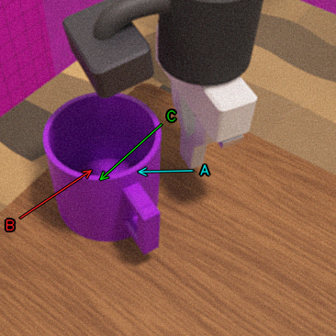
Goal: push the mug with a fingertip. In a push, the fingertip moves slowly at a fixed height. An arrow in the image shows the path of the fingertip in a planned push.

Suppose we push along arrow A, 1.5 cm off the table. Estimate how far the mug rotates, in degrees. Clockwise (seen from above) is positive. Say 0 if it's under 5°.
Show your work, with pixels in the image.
The push goes from (192, 170) to (138, 171).
In the image, it goes mostly left.
The center of mass is at (109, 178). Projected to the push's height, it's at (110, 192).
The push's line passes above the center of mass.
Pushing left, above the center of mass, turns it counterclockwise.
Answer: -9
